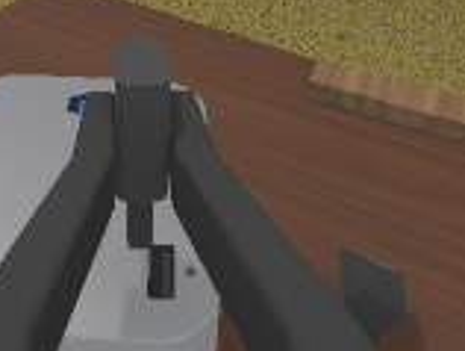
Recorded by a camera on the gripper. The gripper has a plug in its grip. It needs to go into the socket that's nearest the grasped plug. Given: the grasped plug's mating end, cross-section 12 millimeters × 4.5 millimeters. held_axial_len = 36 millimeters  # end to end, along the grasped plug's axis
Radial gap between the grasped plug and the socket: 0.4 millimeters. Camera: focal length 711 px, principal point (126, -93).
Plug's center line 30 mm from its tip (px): (141, 91)
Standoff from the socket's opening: 8.5 mm
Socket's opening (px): (161, 270)
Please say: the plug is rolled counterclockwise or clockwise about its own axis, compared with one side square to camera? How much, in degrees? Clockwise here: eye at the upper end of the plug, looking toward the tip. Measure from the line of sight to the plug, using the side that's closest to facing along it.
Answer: Counterclockwise, 4°
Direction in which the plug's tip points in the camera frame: [-0.01, 0.94, 0.35]
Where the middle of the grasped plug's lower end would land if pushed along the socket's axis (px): (137, 259)
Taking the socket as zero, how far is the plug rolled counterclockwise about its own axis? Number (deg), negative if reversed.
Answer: 5
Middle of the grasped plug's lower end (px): (138, 224)
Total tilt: 0°
